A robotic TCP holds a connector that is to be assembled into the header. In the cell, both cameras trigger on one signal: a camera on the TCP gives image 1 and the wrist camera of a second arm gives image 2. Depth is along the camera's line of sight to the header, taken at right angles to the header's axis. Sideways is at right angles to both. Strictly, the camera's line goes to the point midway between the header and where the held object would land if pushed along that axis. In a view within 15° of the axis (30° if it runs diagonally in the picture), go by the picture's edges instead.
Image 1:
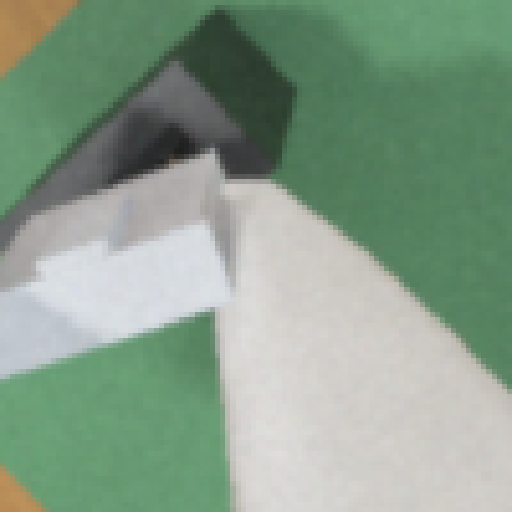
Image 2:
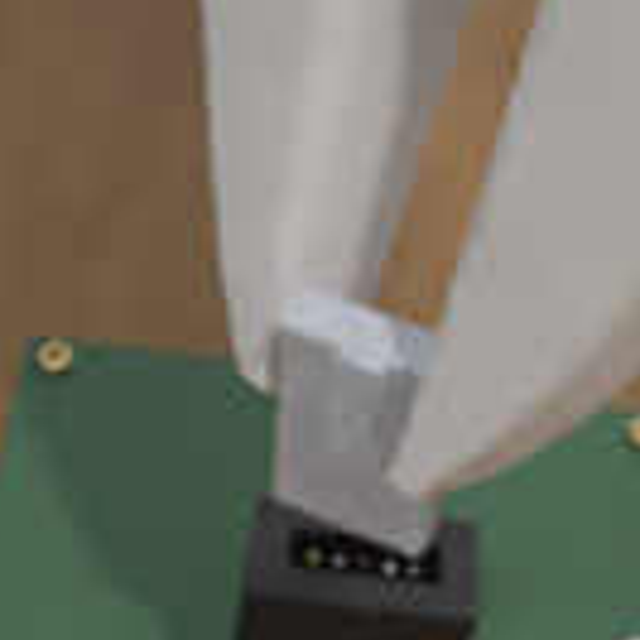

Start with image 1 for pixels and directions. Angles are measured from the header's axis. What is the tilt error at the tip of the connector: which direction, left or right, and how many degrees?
Left, 2°

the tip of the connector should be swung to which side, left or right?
right

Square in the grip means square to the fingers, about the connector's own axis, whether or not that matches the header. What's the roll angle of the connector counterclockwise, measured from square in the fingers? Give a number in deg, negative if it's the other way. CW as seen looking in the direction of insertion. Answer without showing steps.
22

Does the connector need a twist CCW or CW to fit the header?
It needs a 22° twist CCW.

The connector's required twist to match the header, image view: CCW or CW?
CCW

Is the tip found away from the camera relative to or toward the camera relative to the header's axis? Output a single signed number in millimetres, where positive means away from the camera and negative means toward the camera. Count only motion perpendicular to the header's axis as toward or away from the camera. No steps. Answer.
-2.6

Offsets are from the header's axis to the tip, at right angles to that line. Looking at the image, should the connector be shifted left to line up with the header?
Yes

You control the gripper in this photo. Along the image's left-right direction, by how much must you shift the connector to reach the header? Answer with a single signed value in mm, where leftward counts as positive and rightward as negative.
+0.8 mm

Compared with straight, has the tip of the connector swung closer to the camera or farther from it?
farther
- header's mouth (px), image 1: (127, 204)
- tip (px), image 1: (132, 211)
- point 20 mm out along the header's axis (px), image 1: (87, 269)
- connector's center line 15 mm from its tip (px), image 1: (114, 253)
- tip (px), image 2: (354, 511)
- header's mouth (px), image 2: (366, 556)
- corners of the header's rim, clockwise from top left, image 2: (291, 526), (443, 546), (442, 586), (287, 566)
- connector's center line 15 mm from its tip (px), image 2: (364, 427)
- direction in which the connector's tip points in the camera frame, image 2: [0.04, 0.59, 0.81]
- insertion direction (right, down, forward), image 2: [-0.04, 0.58, 0.82]
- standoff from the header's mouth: 8.4 mm
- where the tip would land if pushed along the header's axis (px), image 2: (343, 553)
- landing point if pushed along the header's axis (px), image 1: (147, 187)
